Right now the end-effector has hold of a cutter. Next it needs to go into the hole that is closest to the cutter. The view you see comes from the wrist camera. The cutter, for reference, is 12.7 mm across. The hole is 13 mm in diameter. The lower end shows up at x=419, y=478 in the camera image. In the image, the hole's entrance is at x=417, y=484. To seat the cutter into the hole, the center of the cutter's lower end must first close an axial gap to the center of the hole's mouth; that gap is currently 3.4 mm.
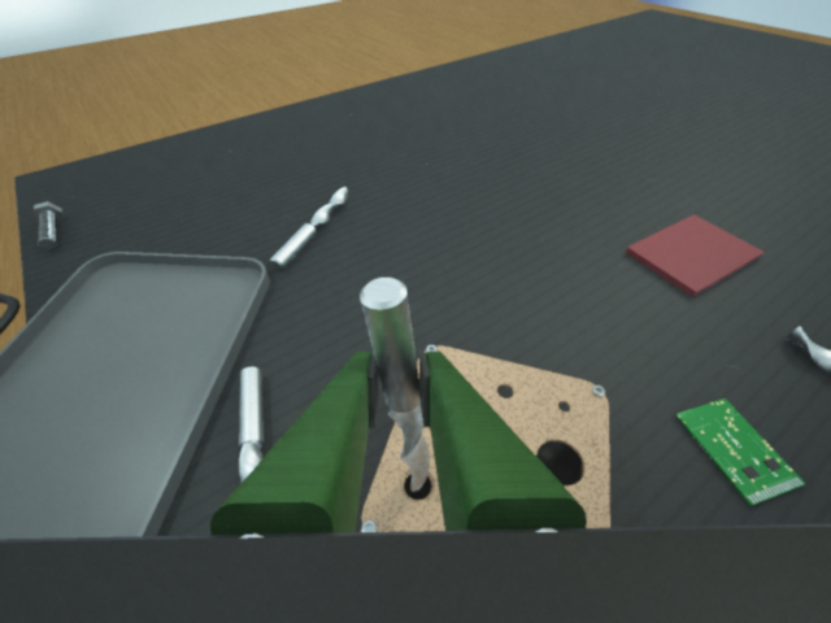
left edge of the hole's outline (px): x=403, y=484
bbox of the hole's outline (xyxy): [403, 470, 432, 499]
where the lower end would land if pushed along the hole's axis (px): x=419, y=481
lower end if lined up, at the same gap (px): x=417, y=481
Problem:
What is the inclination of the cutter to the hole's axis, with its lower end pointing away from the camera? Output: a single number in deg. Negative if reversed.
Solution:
-4
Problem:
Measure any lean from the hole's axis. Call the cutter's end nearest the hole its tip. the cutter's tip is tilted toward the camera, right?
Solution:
yes
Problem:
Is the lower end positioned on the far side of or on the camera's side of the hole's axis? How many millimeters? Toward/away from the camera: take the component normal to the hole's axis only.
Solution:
far side, 1.5 mm
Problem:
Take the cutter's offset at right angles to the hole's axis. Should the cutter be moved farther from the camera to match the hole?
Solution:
No
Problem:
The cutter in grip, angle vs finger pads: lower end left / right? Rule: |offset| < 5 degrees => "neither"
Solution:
right
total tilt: 7 degrees
